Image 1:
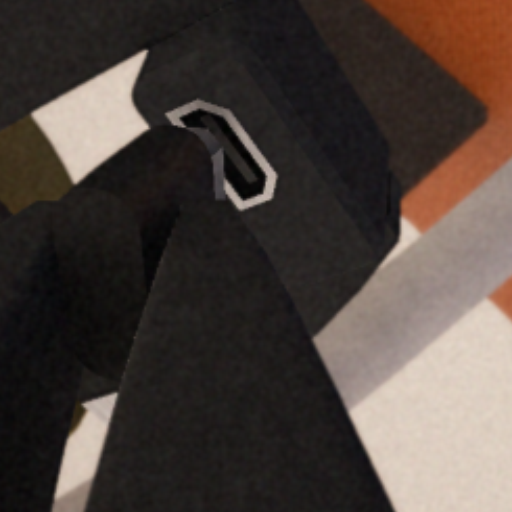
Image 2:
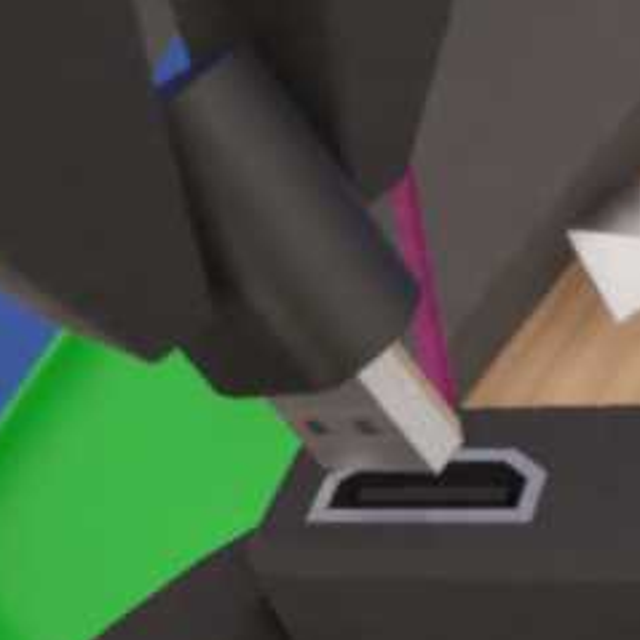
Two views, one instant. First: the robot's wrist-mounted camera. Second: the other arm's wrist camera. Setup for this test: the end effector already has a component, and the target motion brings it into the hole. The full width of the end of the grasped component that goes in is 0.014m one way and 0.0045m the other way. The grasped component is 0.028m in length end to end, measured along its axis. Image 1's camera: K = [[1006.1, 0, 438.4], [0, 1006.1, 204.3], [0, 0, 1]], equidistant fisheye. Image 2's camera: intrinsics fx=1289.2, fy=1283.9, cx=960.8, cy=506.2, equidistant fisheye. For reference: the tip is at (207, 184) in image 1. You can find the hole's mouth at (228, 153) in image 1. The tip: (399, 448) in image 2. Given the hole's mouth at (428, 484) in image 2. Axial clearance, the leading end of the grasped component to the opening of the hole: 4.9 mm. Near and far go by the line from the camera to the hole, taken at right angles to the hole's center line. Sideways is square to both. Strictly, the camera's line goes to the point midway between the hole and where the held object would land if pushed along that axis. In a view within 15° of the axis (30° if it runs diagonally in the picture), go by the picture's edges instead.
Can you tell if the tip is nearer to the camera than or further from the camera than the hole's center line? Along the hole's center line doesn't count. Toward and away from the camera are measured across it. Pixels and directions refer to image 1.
further
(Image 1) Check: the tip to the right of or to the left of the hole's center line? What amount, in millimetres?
left, 1 mm
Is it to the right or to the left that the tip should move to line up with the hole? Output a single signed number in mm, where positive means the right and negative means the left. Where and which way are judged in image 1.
1
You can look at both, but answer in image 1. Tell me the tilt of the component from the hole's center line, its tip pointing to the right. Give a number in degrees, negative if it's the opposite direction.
15
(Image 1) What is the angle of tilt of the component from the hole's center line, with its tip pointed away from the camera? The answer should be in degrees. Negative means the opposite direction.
16
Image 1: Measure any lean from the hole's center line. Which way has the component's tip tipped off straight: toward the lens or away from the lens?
Away from the lens, by 16°.
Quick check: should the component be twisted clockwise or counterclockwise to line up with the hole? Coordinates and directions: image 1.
counterclockwise
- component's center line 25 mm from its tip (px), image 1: (114, 276)
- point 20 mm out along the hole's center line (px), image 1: (199, 272)
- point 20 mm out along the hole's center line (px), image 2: (347, 234)
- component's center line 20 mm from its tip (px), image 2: (212, 211)
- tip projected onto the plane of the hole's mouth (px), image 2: (419, 504)
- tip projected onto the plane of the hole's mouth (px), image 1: (214, 158)
